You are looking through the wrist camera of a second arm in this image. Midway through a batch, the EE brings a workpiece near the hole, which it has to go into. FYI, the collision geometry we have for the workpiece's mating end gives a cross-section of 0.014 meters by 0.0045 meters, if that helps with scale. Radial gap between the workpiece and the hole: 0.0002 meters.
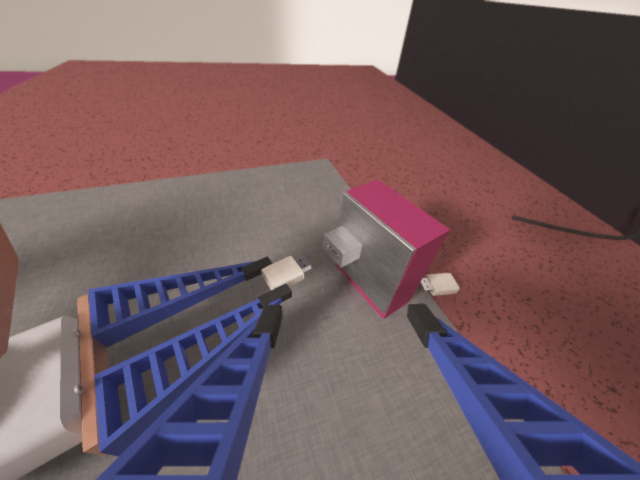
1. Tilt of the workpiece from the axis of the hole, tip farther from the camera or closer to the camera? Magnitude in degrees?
0°
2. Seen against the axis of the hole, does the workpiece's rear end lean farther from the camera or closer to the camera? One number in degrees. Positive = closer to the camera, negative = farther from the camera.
0
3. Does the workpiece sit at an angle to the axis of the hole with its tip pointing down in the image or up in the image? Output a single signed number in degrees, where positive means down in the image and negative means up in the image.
0
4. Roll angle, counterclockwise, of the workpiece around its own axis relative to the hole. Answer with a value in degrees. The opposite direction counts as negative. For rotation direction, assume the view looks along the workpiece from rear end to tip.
0
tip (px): (307, 262)
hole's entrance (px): (332, 250)
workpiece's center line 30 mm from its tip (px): (272, 279)
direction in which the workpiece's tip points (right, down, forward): [0.83, -0.37, 0.43]
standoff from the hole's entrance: 24.5 mm
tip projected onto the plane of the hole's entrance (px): (332, 250)
